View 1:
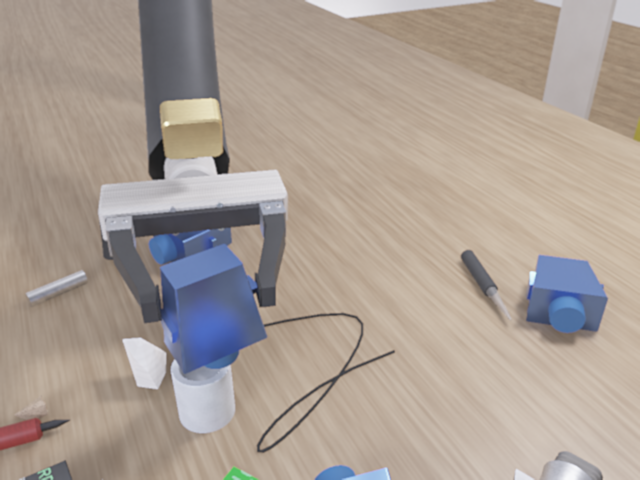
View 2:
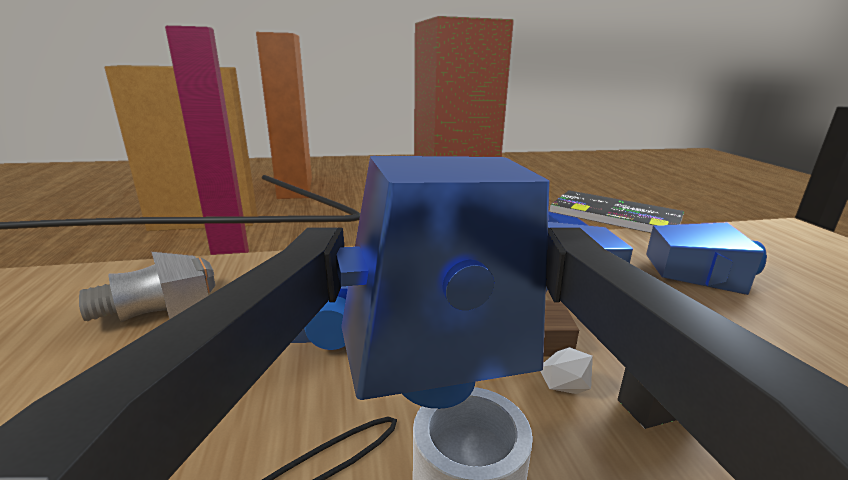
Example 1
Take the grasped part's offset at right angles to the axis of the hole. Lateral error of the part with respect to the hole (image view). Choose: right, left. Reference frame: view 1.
Right

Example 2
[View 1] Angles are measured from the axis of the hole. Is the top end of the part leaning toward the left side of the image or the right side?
Left side

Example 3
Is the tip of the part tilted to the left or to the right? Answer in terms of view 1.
The tip is tilted to the right.

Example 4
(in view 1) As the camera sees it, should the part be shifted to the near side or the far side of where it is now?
the far side

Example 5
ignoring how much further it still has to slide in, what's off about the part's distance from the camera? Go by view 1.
it's too close
